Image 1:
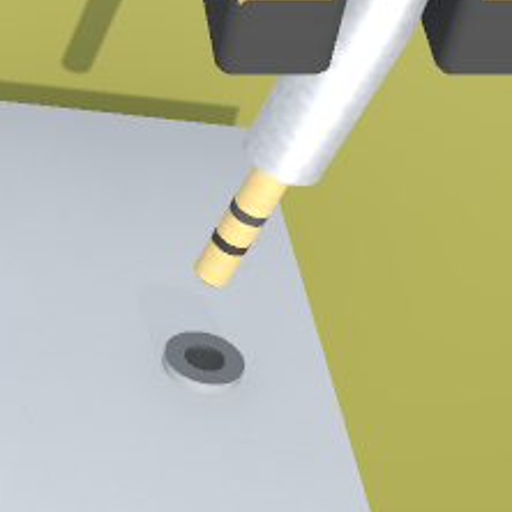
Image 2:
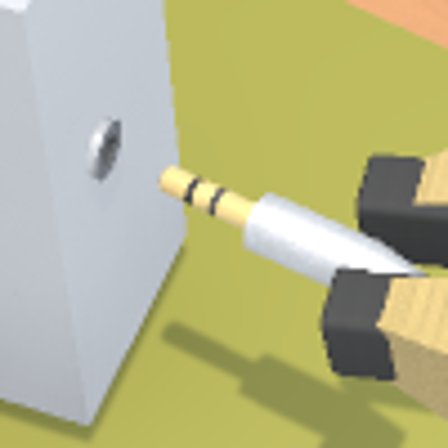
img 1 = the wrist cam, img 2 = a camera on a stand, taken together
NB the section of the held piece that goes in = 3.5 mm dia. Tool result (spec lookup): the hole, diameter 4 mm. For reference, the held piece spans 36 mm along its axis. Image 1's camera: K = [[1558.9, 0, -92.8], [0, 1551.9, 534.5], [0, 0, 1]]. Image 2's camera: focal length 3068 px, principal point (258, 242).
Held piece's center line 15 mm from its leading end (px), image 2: (266, 224)
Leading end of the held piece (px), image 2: (164, 177)
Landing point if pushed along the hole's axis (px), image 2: (114, 162)
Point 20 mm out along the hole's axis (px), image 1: (266, 178)
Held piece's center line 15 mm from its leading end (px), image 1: (287, 148)
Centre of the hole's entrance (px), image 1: (204, 357)
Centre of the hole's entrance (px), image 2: (108, 150)
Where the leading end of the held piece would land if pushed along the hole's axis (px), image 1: (190, 332)
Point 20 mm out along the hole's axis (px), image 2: (261, 194)
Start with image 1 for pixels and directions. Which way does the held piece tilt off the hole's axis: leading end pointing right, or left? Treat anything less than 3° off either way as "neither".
Left
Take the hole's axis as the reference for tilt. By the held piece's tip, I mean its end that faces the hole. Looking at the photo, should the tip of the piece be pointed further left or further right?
It should be pointed further right.
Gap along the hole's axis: 0.7 cm
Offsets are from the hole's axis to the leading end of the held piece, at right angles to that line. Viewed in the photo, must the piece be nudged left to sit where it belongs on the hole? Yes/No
No
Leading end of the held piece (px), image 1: (208, 276)
